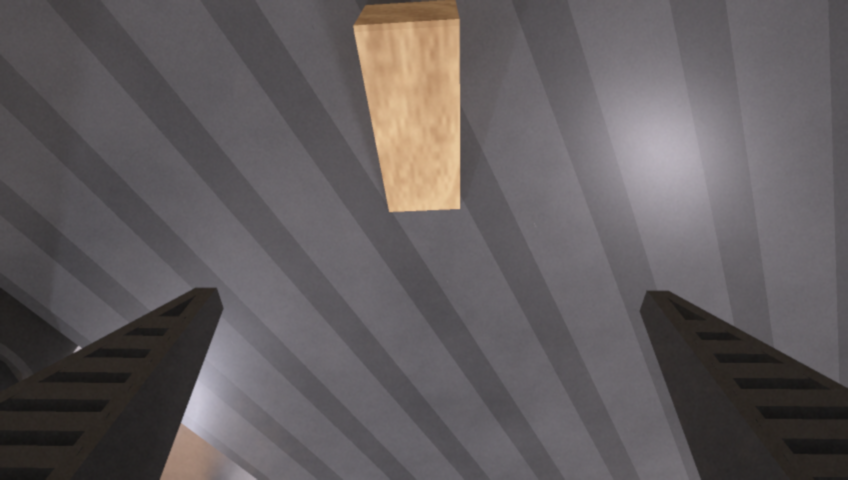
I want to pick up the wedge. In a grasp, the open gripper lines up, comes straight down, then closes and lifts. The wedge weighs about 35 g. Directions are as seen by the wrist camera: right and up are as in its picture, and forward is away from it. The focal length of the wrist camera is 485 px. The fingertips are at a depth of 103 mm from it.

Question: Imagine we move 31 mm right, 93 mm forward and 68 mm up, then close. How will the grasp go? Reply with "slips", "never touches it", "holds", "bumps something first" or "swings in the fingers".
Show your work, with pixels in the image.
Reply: Open fingertips: [393, 103] and [616, 103]
Their height above the table: 8 mm
Way in: a finger hits the wedge at [377, 109].
Answer: bumps something first

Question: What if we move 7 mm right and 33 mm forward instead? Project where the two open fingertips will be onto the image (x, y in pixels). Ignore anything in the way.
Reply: [294, 284] and [615, 286]

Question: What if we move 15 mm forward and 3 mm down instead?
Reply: [245, 305] and [615, 307]

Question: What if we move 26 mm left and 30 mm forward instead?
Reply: [172, 284] and [499, 287]

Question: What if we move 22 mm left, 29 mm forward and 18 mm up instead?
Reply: [183, 219] and [511, 221]

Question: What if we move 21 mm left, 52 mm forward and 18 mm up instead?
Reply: [224, 221] and [504, 222]

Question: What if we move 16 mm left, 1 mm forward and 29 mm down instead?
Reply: [146, 430] and [563, 435]

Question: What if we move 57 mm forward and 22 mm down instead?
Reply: [292, 342] and [564, 344]

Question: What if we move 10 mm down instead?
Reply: [219, 345] and [642, 349]
